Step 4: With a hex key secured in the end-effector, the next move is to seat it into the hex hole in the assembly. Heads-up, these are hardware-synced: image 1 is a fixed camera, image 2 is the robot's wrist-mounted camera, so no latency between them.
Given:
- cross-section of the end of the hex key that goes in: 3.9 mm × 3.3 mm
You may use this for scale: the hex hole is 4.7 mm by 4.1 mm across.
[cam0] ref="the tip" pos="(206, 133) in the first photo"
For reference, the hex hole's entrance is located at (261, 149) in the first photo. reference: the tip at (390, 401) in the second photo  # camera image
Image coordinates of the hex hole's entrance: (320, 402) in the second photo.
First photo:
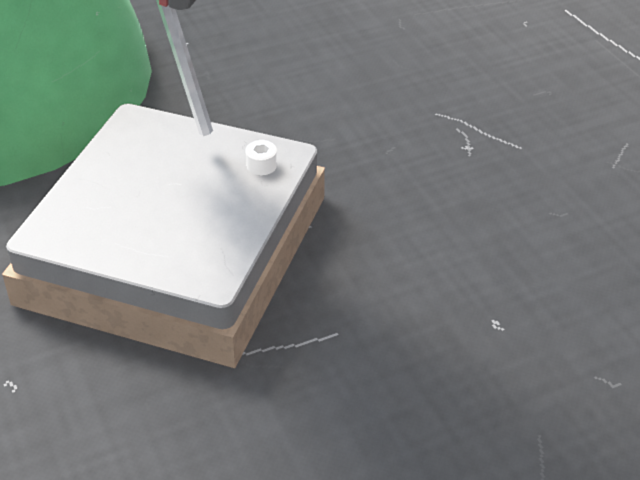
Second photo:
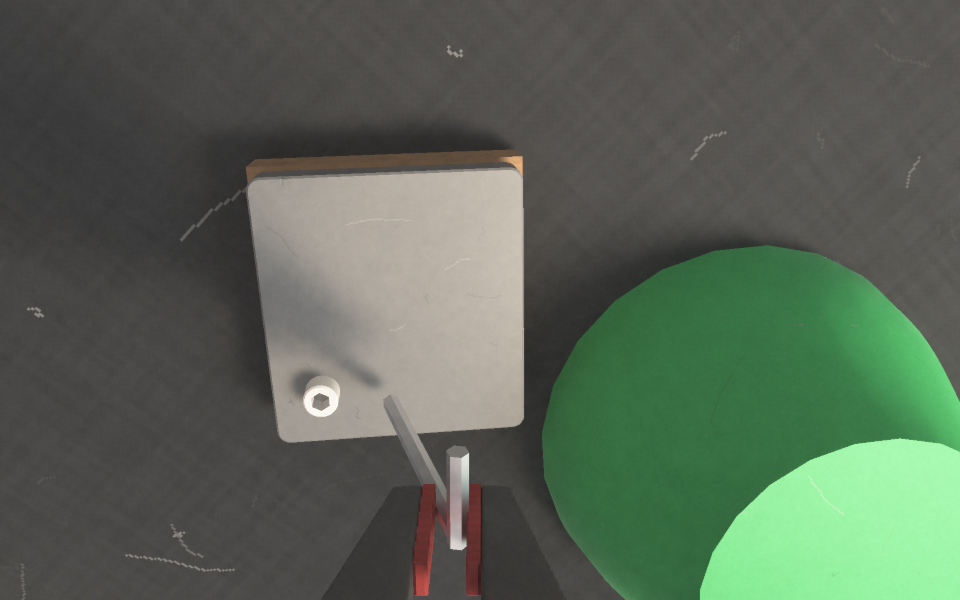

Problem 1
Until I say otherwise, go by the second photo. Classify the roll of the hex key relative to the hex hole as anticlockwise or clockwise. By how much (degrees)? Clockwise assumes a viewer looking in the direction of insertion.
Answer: 1° clockwise
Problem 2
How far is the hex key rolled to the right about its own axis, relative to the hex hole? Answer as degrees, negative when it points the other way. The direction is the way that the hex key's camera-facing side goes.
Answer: 1
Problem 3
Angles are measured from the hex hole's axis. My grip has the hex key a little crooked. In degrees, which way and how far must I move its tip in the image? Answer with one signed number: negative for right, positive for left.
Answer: -15°
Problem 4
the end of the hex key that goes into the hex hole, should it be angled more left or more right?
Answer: right
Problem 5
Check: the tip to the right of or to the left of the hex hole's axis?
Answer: right
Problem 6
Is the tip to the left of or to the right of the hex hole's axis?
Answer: right
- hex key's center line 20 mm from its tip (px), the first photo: (185, 66)
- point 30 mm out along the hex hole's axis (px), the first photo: (257, 52)
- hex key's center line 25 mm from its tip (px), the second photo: (420, 460)
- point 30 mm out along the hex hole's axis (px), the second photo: (304, 474)
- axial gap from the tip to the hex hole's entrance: 0.6 mm
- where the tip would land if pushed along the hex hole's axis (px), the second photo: (390, 400)
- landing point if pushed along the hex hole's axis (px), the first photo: (206, 134)
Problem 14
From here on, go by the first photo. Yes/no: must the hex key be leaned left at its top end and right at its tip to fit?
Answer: no
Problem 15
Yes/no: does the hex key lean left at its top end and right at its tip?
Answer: yes
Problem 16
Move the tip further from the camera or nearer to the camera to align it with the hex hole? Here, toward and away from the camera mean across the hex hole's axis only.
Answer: nearer
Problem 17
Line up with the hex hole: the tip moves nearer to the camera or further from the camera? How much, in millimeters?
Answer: 7.3 mm nearer
